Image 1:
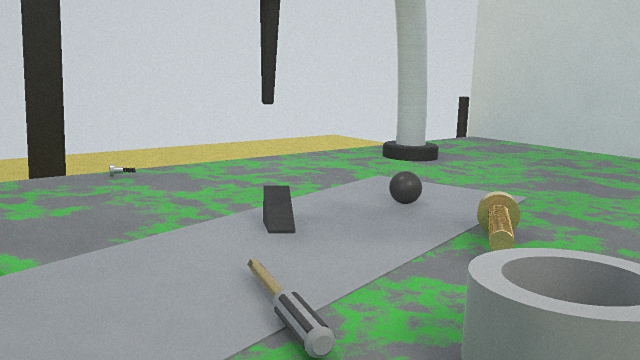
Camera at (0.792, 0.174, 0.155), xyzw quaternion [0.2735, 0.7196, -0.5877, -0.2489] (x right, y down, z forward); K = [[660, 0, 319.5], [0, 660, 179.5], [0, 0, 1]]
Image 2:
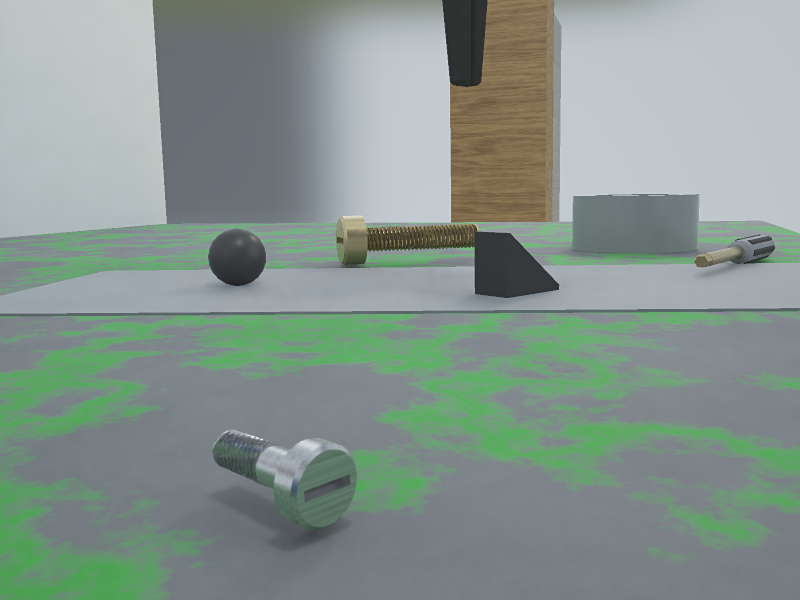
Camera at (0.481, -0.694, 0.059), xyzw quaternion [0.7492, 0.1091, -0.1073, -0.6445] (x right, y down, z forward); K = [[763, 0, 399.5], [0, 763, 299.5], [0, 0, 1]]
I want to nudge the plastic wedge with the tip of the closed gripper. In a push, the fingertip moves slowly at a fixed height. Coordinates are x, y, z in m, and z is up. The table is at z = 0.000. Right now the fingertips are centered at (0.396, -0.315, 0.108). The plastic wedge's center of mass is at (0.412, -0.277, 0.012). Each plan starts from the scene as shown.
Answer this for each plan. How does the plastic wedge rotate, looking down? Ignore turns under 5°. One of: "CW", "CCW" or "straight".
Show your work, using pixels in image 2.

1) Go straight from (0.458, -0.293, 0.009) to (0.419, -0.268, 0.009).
Center of mass: (510, 271)
Path: (594, 282) to (525, 275)
Looking along the push, its line passes 0.012 m right of the center of mass.
Pushing on the right turns it counterclockwise.
Answer: CCW

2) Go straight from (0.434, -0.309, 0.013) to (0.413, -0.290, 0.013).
Center of mass: (510, 271)
Path: (544, 276) to (507, 271)
Looking along the push, its line passes 0.009 m left of the center of mass.
Pushing on the left turns it clockwise.
Answer: CW

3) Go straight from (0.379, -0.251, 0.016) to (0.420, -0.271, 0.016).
Center of mass: (510, 271)
Path: (462, 259) to (526, 264)
Looking along the push, its line passes 0.009 m left of the center of mass.
Pushing on the left turns it clockwise.
Answer: CW

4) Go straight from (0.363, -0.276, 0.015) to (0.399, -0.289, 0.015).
Center of mass: (510, 271)
Path: (424, 264) to (482, 267)
Looking along the push, its line passes 0.016 m right of the center of mass.
Pushing on the right turns it counterclockwise.
Answer: CCW

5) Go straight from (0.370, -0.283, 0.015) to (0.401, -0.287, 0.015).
Center of mass: (510, 271)
Path: (434, 266) to (486, 267)
Looking along the push, its line passes 0.011 m right of the center of mass.
Pushing on the right turns it counterclockwise.
Answer: CCW

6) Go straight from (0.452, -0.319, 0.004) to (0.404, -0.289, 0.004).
Center of mass: (510, 271)
Path: (578, 298) to (492, 288)
Looking along the push, its line passes 0.015 m left of the center of mass.
Pushing on the left turns it clockwise.
Answer: CW
